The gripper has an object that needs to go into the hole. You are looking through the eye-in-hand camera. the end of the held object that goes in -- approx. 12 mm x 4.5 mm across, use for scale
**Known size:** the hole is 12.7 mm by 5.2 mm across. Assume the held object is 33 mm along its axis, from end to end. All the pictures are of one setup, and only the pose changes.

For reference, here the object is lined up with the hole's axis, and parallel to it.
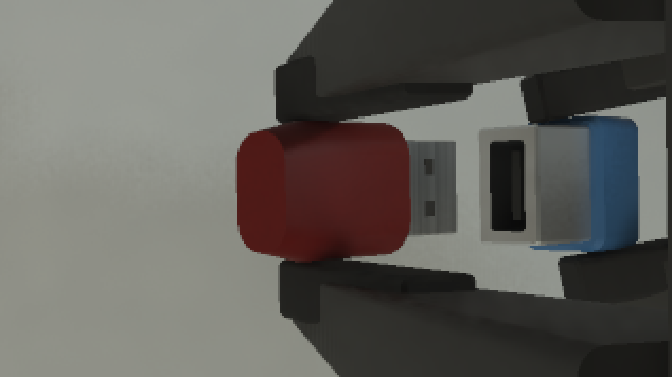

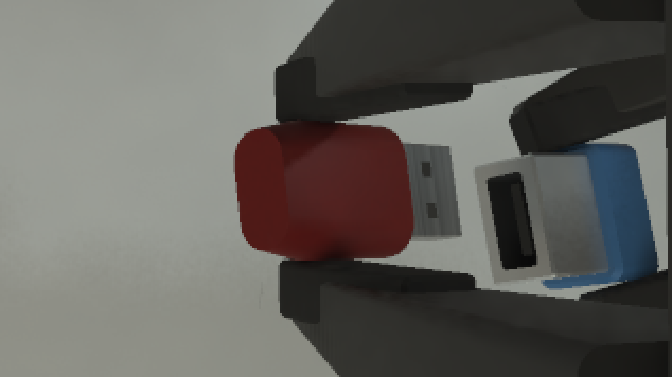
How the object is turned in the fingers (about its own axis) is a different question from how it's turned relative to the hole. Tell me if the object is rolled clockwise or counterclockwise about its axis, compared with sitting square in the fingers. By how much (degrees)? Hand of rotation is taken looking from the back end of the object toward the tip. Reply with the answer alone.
Counterclockwise, 9.1°

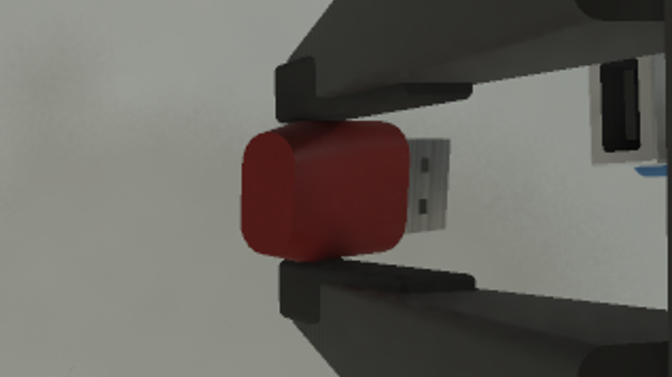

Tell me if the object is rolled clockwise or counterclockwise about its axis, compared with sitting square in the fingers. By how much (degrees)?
Clockwise, 5.6°
